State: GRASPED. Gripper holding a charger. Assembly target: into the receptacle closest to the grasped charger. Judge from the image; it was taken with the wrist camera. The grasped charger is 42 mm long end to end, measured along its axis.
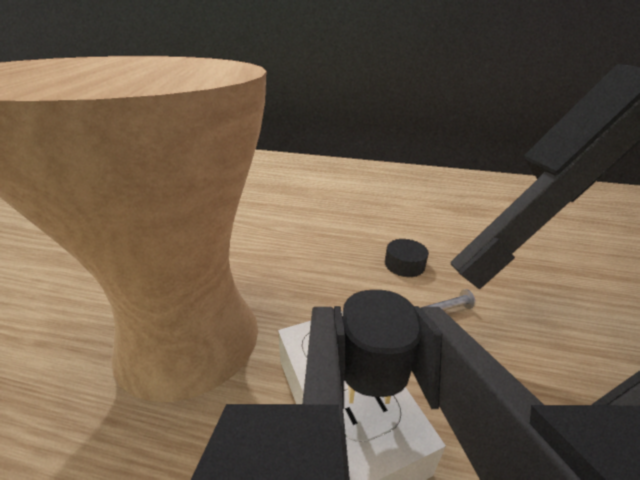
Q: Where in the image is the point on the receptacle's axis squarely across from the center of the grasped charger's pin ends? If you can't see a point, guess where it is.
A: x=368, y=395
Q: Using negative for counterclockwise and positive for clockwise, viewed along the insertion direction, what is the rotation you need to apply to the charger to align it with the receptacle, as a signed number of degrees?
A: -23°
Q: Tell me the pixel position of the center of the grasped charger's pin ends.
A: x=368, y=395
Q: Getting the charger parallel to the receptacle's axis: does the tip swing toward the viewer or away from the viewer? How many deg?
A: toward, 2°
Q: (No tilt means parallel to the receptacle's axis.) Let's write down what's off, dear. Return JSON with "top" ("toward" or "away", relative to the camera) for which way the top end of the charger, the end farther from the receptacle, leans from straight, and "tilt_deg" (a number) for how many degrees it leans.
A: {"top": "toward", "tilt_deg": 2}
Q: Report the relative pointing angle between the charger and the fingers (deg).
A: 62°
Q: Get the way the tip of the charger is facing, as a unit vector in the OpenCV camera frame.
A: [-0.01, 0.82, 0.57]
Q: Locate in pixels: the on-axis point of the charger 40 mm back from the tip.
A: x=380, y=319
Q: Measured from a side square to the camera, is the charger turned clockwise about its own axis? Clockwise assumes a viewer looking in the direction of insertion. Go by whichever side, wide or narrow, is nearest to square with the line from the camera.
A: no
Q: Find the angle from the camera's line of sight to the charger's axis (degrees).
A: 31°
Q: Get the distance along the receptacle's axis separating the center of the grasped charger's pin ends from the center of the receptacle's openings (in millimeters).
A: 9 mm
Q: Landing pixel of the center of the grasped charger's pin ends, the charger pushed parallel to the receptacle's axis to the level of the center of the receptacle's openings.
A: x=365, y=409
